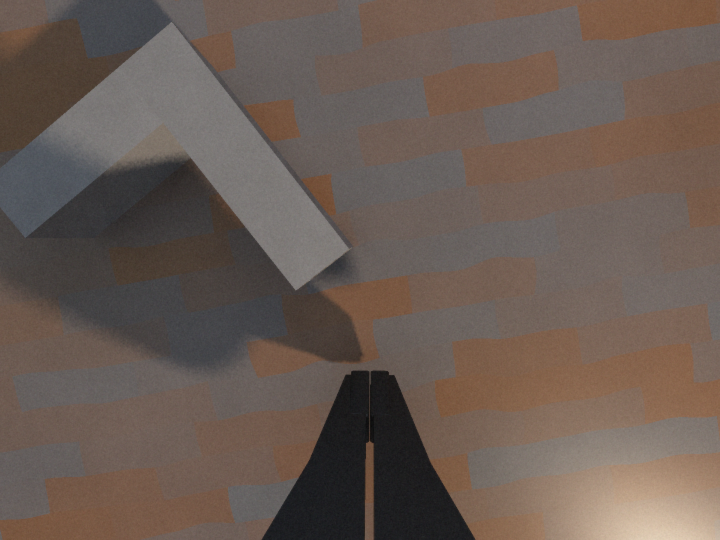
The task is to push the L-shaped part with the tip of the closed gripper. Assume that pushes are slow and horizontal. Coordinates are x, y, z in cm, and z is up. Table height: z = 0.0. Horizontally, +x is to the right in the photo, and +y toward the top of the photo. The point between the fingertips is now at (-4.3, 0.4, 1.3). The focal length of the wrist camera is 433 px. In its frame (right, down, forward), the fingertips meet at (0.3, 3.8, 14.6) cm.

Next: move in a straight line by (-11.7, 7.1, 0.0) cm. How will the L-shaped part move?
It slides, and turns clockwise by about 25° (seen from above).

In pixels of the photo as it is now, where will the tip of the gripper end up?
(16, 172)

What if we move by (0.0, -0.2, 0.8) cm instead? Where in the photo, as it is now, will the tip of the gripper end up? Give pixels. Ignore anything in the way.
(369, 400)

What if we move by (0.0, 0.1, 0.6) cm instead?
(369, 388)
